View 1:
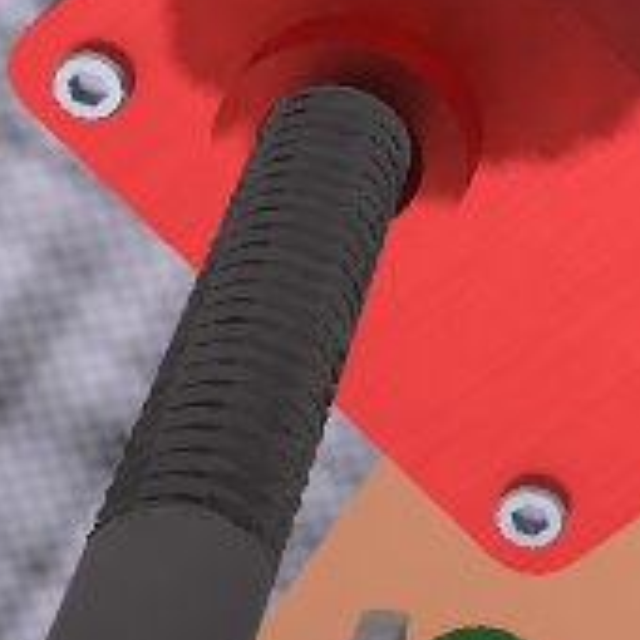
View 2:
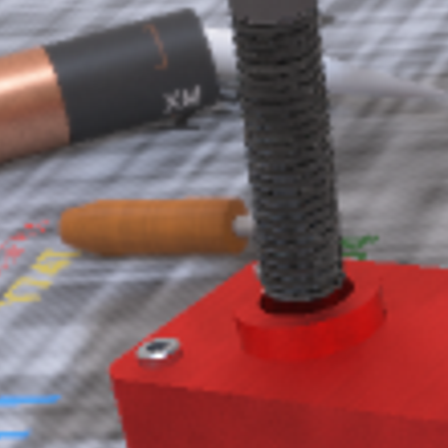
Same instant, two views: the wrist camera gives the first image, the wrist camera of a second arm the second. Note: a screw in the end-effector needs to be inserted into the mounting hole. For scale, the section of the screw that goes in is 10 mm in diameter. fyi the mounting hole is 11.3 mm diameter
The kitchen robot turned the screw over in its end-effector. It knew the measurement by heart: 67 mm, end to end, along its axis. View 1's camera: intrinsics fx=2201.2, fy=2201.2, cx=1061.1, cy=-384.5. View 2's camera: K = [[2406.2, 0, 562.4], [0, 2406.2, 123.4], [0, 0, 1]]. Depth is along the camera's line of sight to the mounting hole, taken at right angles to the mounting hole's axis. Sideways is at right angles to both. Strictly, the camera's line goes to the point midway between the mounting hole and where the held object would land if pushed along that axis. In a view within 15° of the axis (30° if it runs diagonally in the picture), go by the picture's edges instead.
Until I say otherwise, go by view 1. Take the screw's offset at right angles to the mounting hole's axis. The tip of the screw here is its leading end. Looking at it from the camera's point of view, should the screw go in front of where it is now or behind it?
behind
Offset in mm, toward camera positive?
1.7 mm
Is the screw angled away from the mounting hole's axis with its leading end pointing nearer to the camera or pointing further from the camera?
nearer
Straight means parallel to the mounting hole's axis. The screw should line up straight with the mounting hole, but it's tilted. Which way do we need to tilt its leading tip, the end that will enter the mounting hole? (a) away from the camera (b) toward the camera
a
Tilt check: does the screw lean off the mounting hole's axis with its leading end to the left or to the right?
left
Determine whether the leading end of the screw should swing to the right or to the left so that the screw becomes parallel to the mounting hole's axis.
right
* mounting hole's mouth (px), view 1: (338, 159)
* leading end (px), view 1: (337, 141)
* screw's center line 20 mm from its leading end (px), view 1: (256, 361)
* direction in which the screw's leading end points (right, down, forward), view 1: [-0.06, -0.42, 0.90]
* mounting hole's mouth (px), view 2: (306, 294)
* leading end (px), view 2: (303, 281)
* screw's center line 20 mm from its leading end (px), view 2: (286, 128)
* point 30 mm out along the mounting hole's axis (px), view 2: (256, 50)
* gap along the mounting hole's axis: 0.0009 m
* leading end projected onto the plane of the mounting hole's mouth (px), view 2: (304, 288)
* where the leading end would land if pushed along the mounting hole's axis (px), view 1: (341, 135)
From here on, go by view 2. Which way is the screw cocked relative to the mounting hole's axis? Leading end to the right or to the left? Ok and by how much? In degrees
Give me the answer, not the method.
5° left
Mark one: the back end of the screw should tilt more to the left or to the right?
left
